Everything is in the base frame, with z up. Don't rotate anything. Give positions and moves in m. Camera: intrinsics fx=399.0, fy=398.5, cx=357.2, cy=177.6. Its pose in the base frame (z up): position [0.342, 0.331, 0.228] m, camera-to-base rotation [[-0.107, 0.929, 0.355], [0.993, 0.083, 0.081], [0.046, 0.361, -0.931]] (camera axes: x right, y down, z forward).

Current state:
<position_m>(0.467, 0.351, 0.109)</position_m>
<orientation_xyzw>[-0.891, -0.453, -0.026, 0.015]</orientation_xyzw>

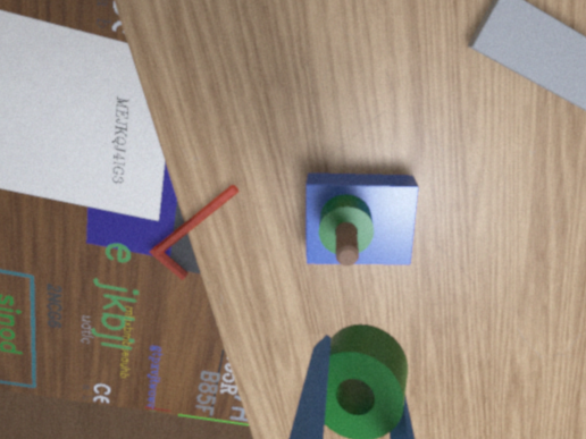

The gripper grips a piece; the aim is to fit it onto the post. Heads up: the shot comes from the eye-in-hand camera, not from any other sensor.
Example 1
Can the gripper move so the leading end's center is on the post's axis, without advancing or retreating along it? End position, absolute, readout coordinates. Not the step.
(0.460, 0.345, 0.109)
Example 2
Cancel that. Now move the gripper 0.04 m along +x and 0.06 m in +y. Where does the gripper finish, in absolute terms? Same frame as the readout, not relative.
(0.507, 0.411, 0.109)
